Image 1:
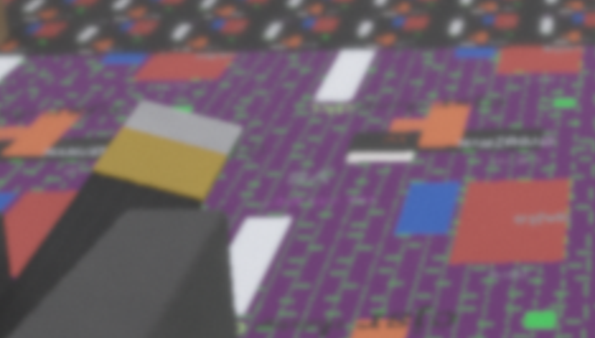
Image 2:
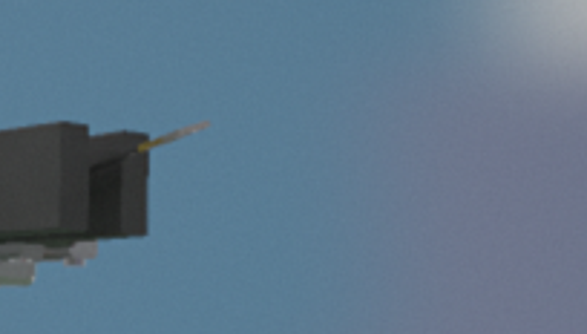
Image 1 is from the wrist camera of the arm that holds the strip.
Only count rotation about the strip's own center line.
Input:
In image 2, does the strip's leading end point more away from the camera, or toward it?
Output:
Toward

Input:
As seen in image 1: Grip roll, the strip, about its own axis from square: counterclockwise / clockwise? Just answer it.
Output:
Clockwise

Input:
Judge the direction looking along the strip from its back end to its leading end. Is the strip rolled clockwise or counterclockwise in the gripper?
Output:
Clockwise

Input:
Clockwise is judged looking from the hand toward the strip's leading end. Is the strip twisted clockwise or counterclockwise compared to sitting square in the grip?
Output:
Clockwise
